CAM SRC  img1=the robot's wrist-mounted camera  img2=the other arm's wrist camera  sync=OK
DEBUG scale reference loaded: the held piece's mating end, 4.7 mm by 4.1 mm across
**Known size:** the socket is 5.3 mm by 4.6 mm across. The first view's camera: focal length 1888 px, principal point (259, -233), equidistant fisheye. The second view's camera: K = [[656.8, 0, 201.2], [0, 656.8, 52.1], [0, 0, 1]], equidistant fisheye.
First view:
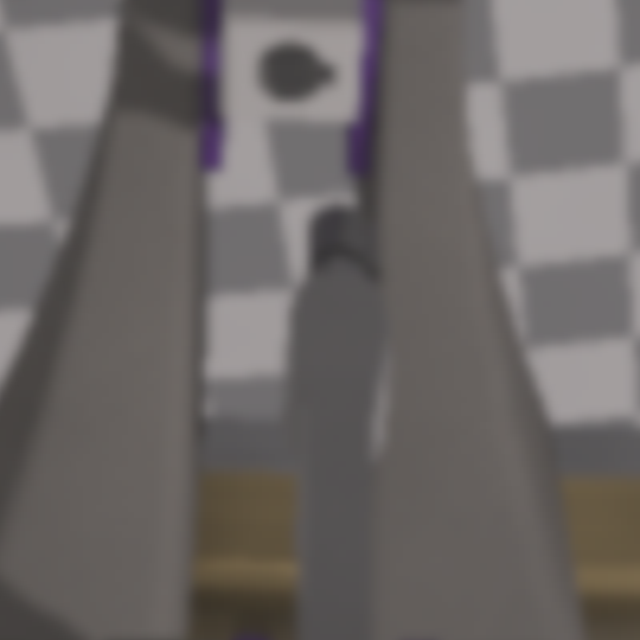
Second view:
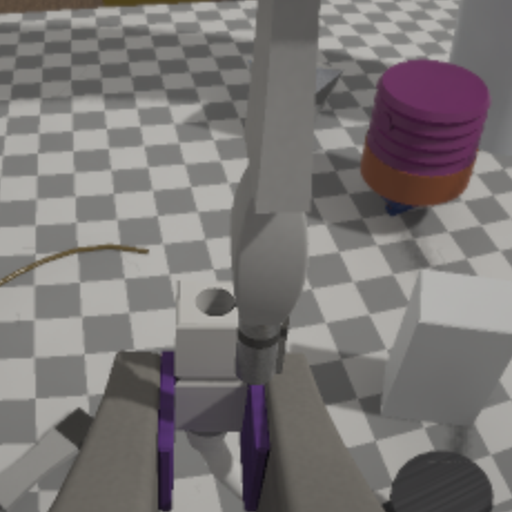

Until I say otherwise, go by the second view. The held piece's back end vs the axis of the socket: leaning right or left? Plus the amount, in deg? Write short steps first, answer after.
Tip at (254, 371)
30 mm back along its center line: (279, 104)
If it were straight, that would be at (287, 115)
The difference has a component of 8.5 px left
At about 13.36 px/mm, that's 8.5 / 13.36 = 0.6 mm
Its back end leans asin(0.6 / 30) = 1° that way, so its tip points right
Answer: 1 degree left
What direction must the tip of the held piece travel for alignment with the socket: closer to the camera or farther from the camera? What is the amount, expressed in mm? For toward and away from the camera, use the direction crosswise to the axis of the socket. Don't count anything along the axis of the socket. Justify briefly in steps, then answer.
The second view: tip at (254, 371), socket at (215, 301)
The first view: tip at (337, 227), socket at (290, 72)
Let g be the gap along the axis, d the offset away from the second view's camera, and s the offset to the right in the second view
s ≈ 4.9 mm
In the second view it looks -7.0 mm out along the axis: 0.69 g + 0.72 d - 0.03 s = -7.0
In the first view it looks 10.3 mm out along the axis: 0.51 g - 0.85 d + 0.11 s = 10.3
Solving: g = 1.3 mm, d = -10.7 mm
Answer: 10.7 mm farther
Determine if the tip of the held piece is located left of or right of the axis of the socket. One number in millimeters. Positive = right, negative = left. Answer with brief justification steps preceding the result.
Tip at (254, 371), socket at (215, 301)
Gap along the axis ≈ 1.3 mm
Pushed straight in, it lands at (253, 378)
Its miss has a component of 45.8 px right
Scale that way ≈ 9.3 px/mm
Offset = 45.8 / 9.3 = 4.9 mm
Answer: 4.9
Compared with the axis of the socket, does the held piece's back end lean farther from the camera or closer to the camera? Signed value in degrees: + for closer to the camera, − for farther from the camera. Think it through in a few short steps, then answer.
If it were straight, the held piece would be seen about 38° from end-on
It's seen about 41° from end-on
Its back end leans 41 - 38 = 3° farther from the camera, so its tip points closer to the camera
Answer: -3
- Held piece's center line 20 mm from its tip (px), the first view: (336, 407)
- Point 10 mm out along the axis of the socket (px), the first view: (287, 156)
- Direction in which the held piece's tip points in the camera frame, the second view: [-0.02, 0.93, 0.36]
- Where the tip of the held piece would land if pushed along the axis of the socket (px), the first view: (337, 216)
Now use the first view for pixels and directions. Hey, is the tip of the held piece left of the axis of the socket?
No
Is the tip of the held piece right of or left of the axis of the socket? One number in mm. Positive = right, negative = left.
3.2
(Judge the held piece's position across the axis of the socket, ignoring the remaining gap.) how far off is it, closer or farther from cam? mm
farther, 11.3 mm
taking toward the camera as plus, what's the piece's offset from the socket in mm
-11.3 mm
